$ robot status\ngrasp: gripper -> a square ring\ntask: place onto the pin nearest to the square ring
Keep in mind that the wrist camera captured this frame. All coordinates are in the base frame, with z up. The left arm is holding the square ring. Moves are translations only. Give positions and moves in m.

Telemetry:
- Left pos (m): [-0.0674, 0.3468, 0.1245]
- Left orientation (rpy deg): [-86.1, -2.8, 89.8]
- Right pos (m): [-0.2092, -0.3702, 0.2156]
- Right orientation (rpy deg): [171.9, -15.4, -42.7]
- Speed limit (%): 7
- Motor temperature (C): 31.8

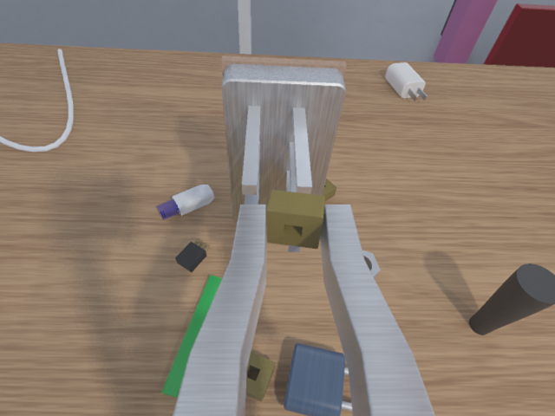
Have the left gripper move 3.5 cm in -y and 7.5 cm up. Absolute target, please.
[-0.0674, 0.3118, 0.1995]
